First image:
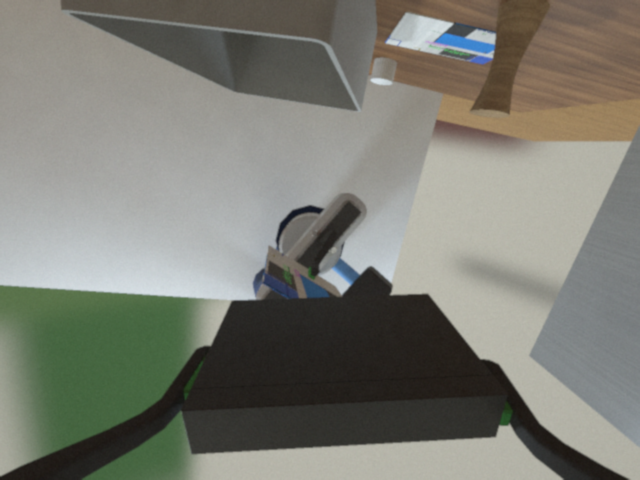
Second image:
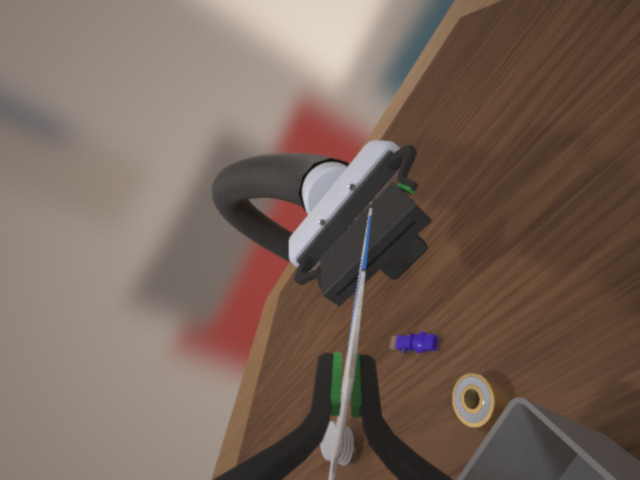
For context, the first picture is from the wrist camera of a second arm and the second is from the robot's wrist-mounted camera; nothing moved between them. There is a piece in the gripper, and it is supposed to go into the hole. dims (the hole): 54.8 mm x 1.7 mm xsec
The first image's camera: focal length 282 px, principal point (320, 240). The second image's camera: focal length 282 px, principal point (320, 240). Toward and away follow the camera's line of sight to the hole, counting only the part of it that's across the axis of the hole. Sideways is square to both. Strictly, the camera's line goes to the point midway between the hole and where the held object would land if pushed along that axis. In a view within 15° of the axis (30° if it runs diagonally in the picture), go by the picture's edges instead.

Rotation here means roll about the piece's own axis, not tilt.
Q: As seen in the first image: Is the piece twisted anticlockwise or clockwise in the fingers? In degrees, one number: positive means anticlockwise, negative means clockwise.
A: 6

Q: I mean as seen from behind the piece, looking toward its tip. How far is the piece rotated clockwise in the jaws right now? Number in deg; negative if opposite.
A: 6

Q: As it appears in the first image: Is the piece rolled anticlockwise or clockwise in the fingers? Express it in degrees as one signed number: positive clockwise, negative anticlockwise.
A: -6

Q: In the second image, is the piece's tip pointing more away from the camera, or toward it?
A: Away

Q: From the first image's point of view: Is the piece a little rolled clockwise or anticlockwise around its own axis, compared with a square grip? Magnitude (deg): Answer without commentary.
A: Anticlockwise, 6°
